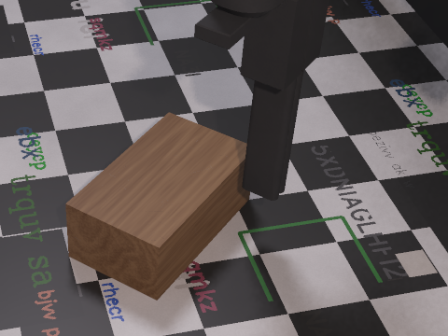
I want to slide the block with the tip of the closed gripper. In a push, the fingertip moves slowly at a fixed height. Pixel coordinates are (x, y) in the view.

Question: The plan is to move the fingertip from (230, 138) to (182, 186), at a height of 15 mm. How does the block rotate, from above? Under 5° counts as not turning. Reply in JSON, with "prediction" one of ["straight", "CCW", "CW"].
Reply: {"prediction": "straight"}
